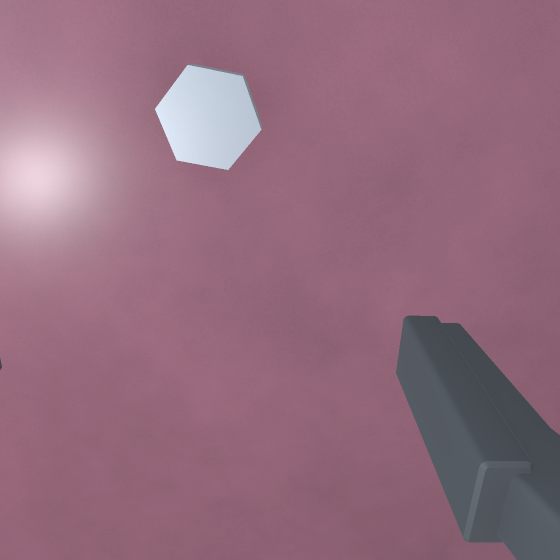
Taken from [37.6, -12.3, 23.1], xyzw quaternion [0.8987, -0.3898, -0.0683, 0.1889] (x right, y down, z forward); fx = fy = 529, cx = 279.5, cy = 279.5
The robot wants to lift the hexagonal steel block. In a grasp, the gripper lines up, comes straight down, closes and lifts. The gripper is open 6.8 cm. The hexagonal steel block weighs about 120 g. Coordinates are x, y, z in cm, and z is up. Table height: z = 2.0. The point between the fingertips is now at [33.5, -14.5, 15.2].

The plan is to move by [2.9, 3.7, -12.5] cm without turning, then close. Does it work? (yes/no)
no

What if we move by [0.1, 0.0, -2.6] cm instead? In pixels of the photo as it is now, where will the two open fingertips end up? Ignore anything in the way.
[58, 274] and [376, 280]

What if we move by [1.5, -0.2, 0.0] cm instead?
[57, 287] and [472, 296]

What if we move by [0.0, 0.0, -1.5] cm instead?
[33, 300] and [381, 307]

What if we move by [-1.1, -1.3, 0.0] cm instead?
[30, 419] and [403, 423]

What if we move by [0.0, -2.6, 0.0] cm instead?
[123, 423] and [491, 427]
